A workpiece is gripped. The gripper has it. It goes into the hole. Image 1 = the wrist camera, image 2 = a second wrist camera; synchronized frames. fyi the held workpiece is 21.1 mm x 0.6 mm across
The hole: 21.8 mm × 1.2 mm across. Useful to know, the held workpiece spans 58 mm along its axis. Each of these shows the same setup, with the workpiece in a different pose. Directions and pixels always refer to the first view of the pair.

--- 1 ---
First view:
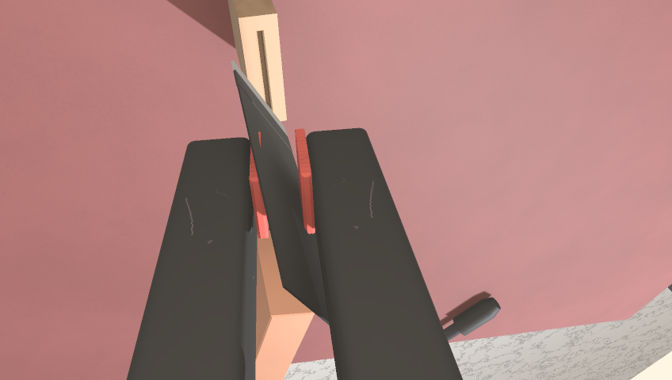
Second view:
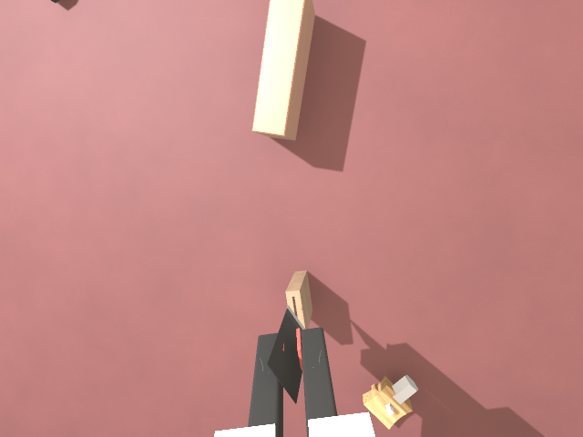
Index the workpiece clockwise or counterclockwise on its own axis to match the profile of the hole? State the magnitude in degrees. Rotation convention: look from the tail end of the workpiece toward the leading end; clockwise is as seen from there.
26° clockwise
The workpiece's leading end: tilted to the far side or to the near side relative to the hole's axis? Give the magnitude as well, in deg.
2° to the far side
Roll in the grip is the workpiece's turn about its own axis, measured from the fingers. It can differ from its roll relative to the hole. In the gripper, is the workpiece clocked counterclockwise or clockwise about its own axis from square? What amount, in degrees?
27° counterclockwise
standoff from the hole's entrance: 8.7 mm

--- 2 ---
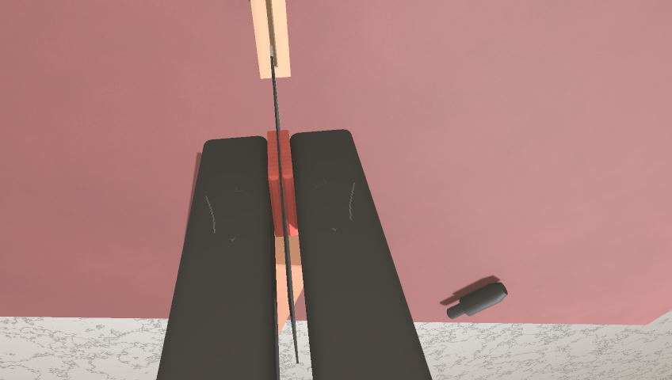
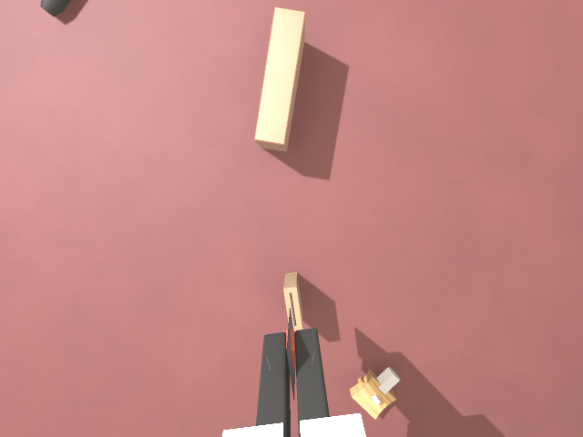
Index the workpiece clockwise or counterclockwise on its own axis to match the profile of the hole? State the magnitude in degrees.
0°
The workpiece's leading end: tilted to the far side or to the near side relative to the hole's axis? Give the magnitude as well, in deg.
0°
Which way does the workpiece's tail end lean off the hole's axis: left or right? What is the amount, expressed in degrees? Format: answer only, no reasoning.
0°
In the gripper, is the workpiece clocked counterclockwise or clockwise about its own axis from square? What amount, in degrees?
0°
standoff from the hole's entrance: 24.7 mm

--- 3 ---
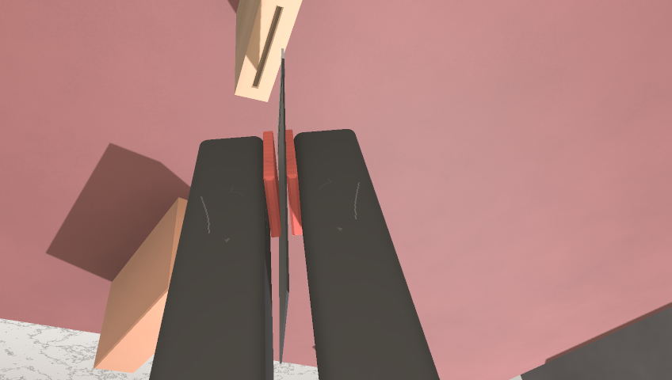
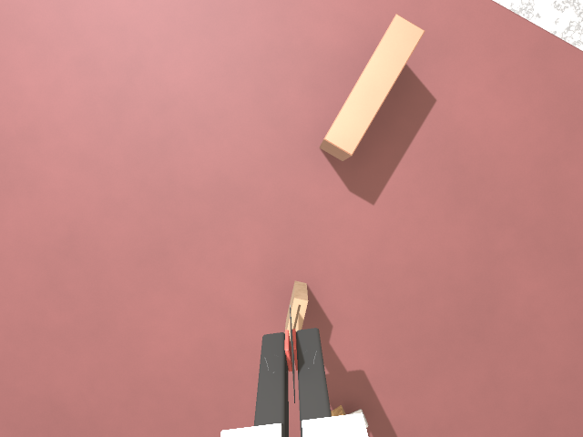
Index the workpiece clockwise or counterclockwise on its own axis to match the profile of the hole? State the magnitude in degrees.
14° clockwise
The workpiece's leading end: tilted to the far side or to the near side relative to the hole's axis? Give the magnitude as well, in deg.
3° to the far side
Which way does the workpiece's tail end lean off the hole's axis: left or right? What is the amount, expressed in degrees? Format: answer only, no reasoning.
2° left
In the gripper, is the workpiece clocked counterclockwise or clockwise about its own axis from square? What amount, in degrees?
7° clockwise
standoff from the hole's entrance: 10.5 mm

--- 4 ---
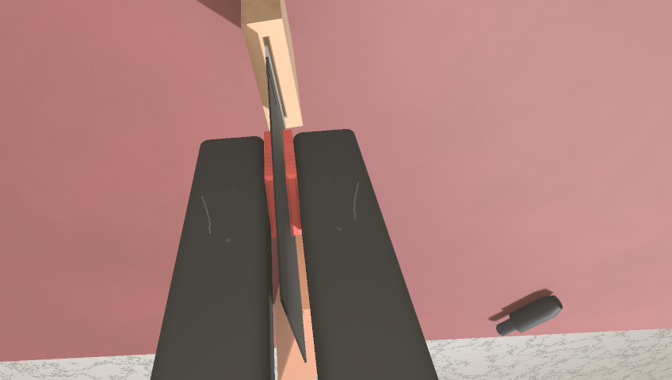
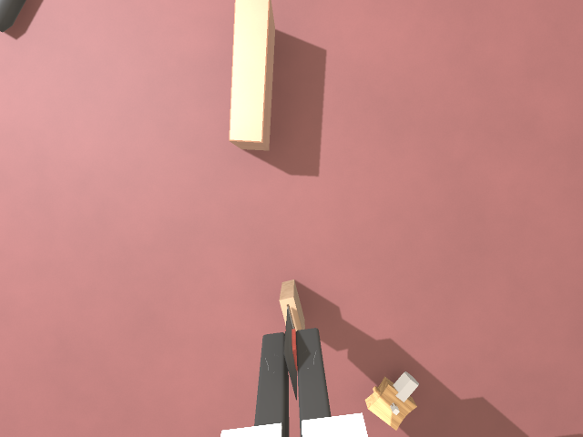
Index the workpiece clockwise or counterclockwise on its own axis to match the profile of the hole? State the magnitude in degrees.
0°
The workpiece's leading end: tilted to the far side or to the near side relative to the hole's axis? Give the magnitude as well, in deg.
0°
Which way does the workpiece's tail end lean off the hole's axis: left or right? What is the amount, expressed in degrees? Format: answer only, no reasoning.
0°
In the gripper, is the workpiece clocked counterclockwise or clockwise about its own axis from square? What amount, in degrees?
6° counterclockwise
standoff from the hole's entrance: 2.6 mm

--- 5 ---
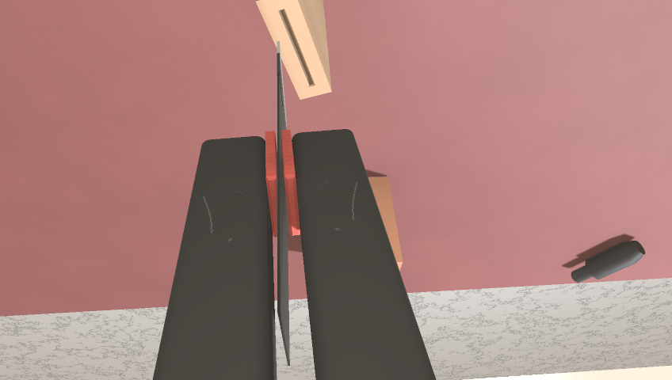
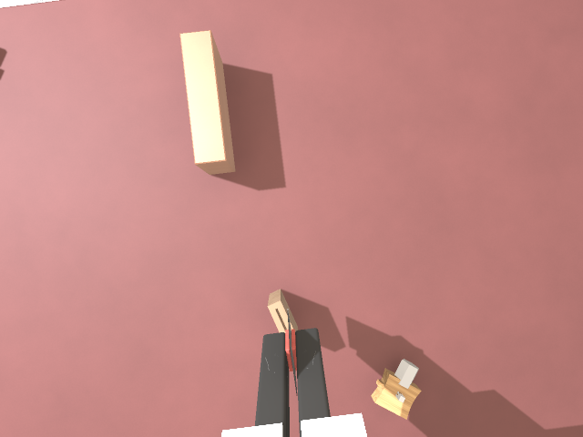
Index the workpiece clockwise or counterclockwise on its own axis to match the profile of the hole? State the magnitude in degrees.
16° counterclockwise
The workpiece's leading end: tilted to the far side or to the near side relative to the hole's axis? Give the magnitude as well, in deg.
2° to the far side
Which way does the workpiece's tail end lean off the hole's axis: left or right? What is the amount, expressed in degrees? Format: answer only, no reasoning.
0°
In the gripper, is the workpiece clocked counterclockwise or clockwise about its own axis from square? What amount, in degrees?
0°
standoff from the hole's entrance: 9.1 mm

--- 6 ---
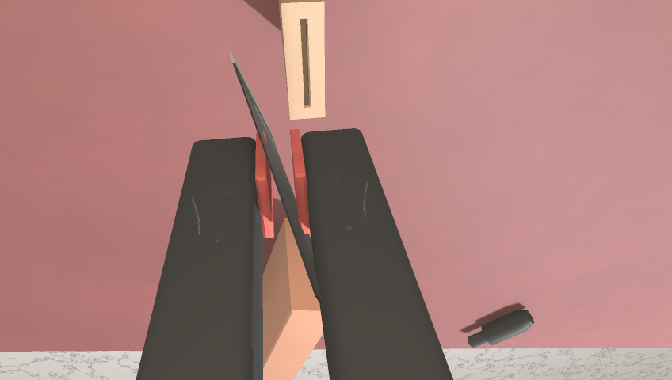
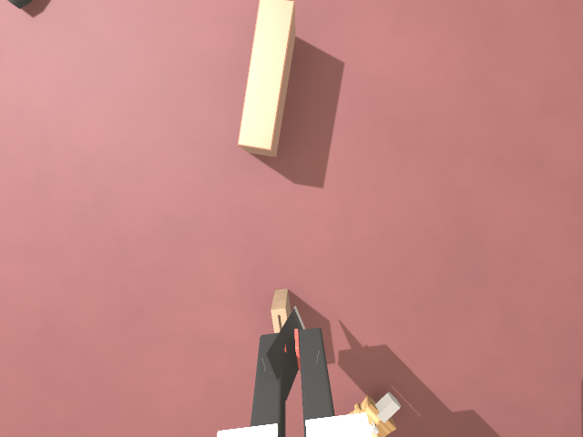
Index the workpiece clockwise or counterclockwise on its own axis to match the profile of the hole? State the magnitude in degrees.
15° clockwise
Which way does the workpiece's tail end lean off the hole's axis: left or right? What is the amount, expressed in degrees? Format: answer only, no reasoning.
12° right
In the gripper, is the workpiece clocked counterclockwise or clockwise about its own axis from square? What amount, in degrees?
15° counterclockwise
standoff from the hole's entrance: 0.7 mm
